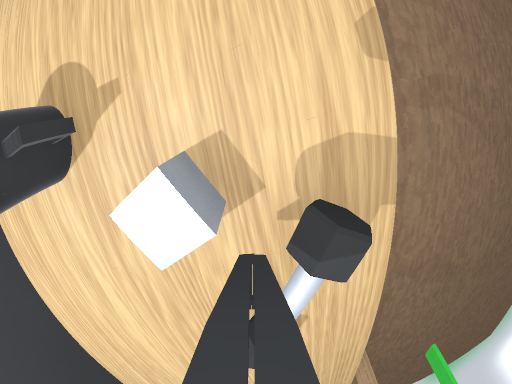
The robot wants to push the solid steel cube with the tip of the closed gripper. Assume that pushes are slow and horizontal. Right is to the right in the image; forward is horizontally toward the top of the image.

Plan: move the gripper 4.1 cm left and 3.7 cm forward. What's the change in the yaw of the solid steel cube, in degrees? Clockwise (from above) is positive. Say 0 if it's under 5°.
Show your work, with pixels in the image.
The push goes from [252, 257] to [180, 203].
In the image, it goes mostly left.
The center of mass is at [171, 208]. Projected to the push's height, it's at [162, 219].
The push's line passes above the center of mass.
Pushing left, above the center of mass, turns it counterclockwise.
Answer: -34

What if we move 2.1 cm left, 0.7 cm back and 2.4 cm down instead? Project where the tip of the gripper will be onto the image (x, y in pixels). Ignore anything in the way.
[224, 245]

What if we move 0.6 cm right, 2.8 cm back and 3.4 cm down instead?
[259, 260]

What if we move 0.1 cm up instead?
[252, 258]
